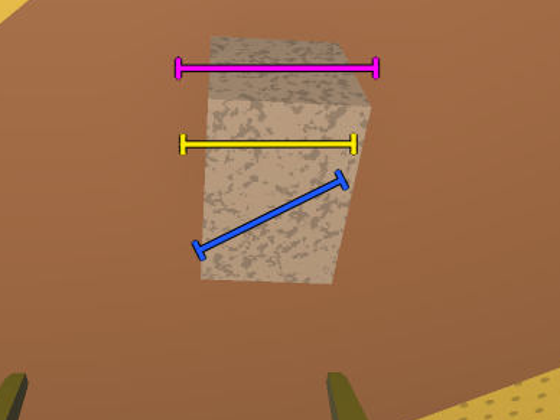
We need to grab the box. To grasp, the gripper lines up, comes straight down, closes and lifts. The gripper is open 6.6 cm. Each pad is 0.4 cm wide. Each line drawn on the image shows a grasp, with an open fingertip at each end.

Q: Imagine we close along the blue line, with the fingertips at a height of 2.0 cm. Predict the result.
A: It slips out as the fingers close.
